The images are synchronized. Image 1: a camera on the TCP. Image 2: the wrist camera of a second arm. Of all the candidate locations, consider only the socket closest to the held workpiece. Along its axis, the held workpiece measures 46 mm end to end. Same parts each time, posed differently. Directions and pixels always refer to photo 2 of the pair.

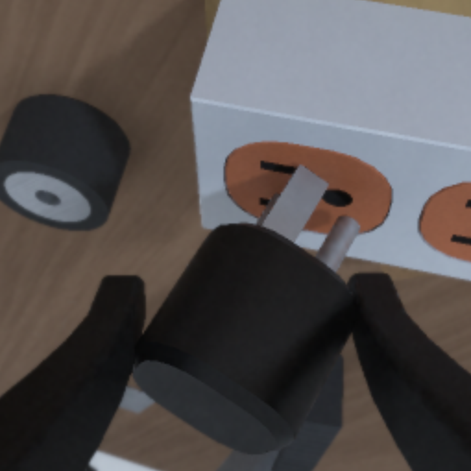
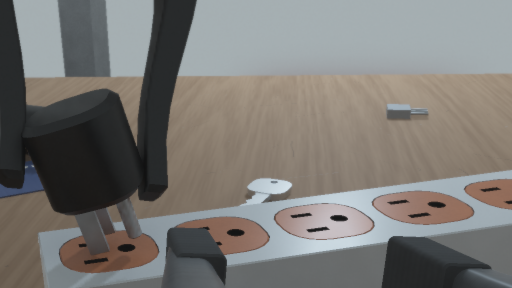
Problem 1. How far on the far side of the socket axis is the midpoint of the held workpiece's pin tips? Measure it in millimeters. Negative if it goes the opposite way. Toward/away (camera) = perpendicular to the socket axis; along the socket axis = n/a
1.7

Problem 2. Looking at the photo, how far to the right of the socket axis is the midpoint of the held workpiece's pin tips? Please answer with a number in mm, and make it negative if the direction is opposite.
3.5

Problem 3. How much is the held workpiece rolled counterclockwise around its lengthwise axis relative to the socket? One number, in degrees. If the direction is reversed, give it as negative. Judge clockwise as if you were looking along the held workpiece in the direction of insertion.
-20

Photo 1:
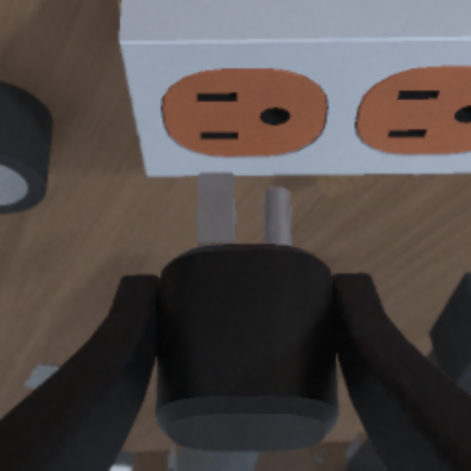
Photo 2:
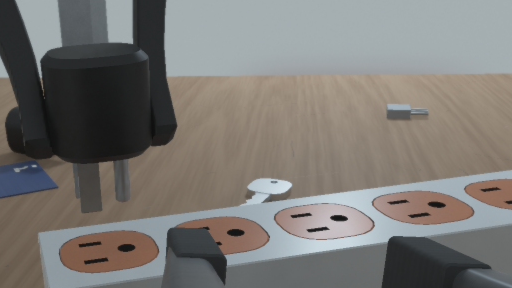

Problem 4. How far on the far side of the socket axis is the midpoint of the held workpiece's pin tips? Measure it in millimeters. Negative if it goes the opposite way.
0.0

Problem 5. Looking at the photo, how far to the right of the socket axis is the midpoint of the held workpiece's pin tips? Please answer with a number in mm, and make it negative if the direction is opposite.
0.0

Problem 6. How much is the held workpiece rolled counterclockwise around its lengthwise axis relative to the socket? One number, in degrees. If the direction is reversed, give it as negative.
0

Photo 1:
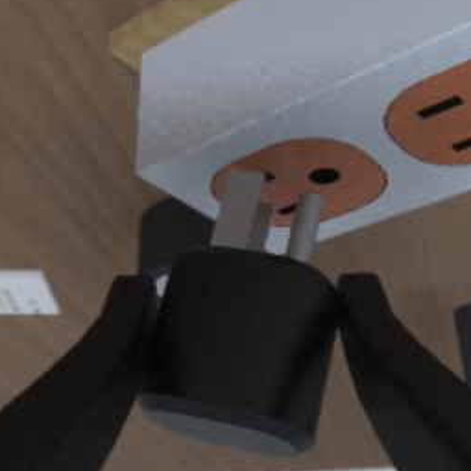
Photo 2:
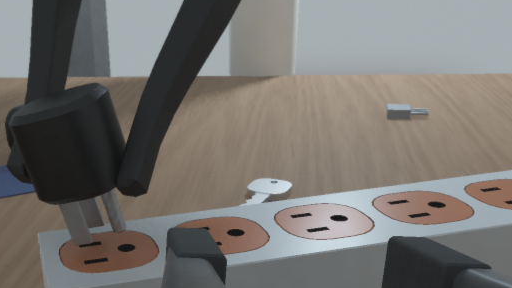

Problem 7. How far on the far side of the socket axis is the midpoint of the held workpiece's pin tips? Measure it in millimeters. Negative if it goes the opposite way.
5.7

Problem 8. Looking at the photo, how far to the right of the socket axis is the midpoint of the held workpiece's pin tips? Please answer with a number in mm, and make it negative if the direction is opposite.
-0.9

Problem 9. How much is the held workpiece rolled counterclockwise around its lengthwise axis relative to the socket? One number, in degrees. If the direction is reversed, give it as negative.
-29

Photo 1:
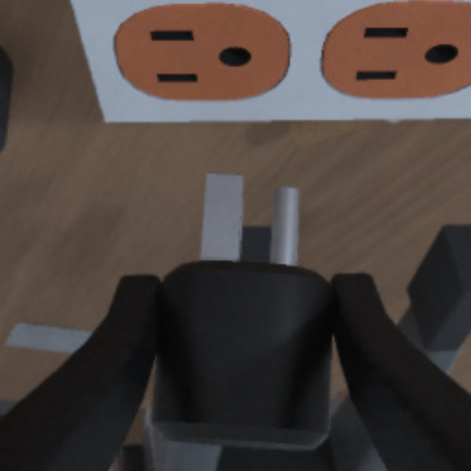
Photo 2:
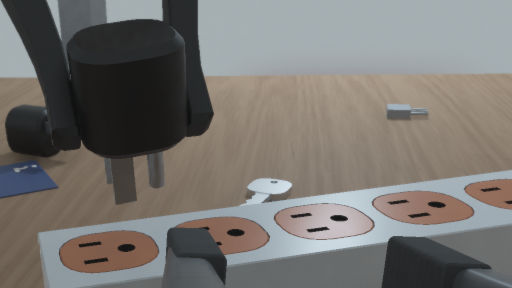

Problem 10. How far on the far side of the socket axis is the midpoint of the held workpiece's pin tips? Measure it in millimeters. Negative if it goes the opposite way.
-6.2

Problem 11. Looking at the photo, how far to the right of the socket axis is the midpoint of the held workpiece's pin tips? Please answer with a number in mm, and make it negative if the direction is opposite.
10.4

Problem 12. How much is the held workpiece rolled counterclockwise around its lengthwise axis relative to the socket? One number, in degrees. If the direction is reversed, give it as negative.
0

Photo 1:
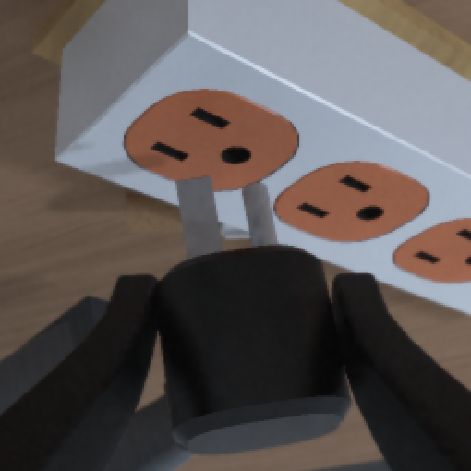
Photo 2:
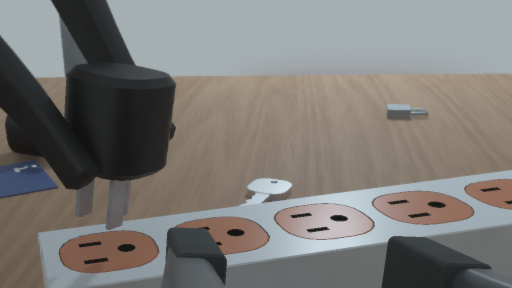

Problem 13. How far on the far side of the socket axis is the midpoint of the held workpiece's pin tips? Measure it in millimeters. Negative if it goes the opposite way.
1.6

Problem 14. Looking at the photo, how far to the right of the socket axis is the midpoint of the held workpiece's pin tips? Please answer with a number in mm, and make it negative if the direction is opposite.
0.9

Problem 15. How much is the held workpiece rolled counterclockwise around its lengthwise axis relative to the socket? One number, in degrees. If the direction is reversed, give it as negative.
39

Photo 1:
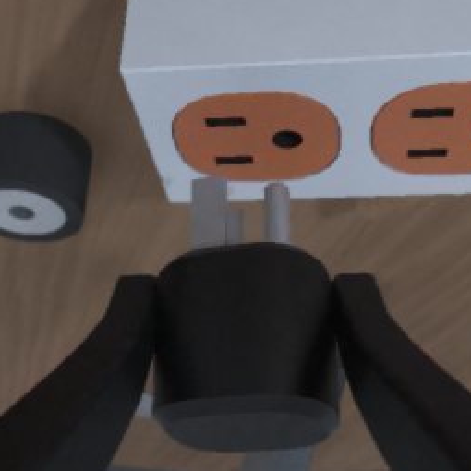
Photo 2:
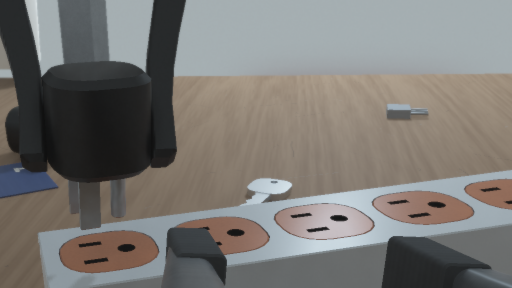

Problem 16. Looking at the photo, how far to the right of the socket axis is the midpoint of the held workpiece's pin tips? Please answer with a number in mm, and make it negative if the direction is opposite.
-1.7

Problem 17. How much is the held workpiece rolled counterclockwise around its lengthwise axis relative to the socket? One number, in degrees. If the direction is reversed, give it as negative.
7
